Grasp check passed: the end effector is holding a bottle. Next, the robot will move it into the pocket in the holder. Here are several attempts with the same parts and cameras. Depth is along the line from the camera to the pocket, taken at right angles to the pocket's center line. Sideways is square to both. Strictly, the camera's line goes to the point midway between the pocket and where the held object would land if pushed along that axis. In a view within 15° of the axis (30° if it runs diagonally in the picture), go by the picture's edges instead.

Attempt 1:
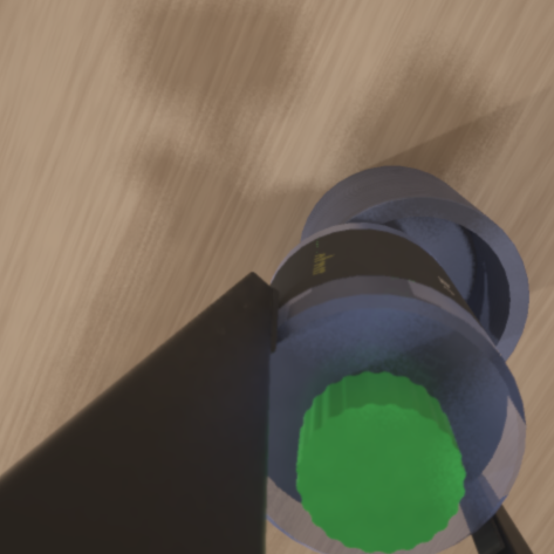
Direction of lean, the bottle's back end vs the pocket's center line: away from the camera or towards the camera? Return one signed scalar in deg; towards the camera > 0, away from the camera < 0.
5
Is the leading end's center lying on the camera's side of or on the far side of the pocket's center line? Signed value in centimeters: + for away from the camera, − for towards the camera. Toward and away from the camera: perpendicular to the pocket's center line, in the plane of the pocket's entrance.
-0.72
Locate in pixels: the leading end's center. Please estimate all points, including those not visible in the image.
[358, 312]
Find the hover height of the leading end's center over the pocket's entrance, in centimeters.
0.48 cm

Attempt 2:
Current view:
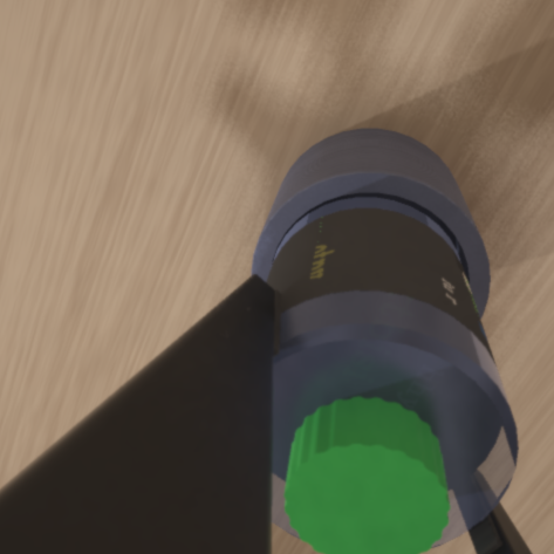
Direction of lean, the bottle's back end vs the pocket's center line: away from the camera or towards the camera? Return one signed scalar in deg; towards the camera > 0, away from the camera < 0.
0
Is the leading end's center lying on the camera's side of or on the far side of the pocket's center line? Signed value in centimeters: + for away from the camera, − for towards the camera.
-0.08
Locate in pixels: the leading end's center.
[365, 284]
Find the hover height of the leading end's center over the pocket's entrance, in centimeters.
0.07 cm
